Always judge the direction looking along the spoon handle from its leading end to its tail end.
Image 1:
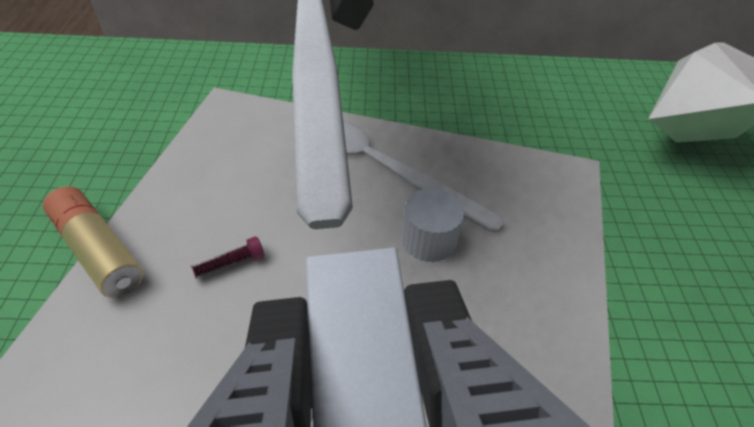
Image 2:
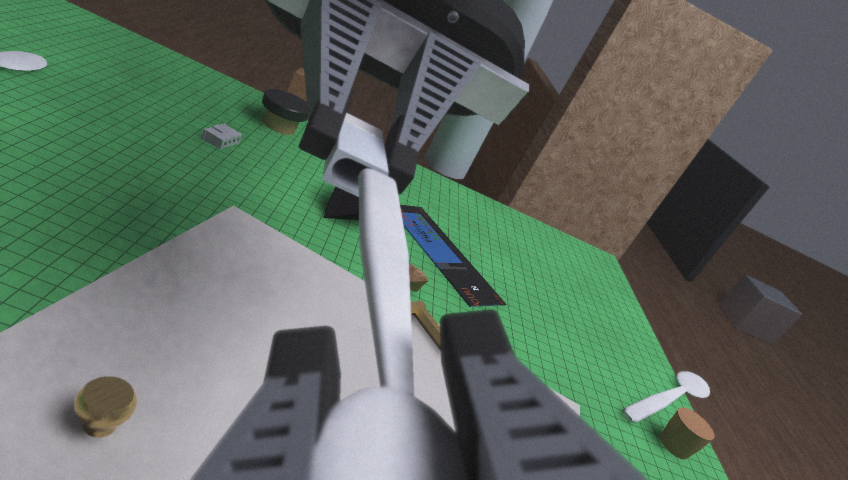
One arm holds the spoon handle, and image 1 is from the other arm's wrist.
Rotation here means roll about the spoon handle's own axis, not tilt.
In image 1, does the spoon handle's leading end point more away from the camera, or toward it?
Toward
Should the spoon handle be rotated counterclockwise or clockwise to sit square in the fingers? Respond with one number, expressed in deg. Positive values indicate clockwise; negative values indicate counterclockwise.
+30
